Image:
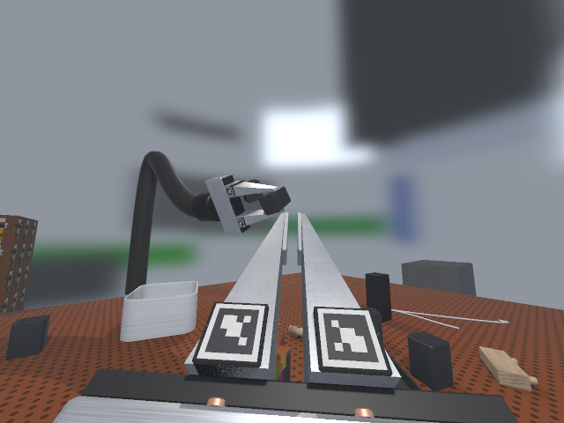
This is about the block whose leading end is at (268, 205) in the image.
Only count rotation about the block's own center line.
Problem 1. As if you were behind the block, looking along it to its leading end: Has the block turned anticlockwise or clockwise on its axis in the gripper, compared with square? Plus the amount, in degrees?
10.4 degrees clockwise
